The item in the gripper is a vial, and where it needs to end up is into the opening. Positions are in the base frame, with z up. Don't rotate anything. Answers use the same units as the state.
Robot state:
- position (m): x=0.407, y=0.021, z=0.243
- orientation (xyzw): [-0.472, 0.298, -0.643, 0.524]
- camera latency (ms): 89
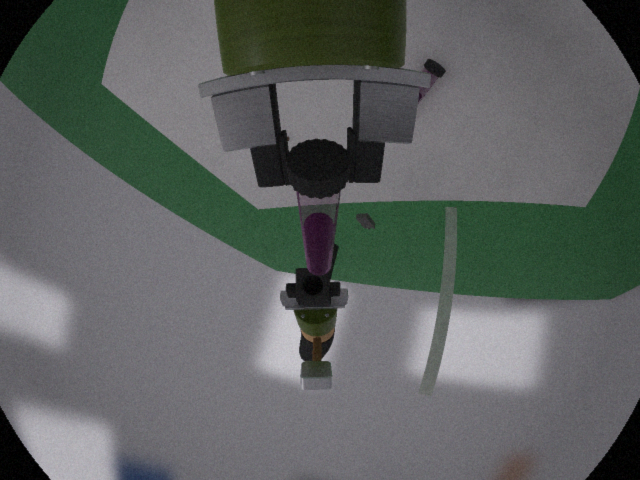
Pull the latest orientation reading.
[-0.472, 0.298, -0.643, 0.524]
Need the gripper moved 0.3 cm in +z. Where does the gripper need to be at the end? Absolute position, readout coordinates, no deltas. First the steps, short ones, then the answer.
Now at x=0.407, y=0.021, z=0.243
Move by x=0.000, y=0.000, z=0.003
x: 0.407 + 0.000 = 0.407
y: 0.021 + 0.000 = 0.021
z: 0.243 + 0.003 = 0.246
Answer: x=0.407, y=0.021, z=0.246
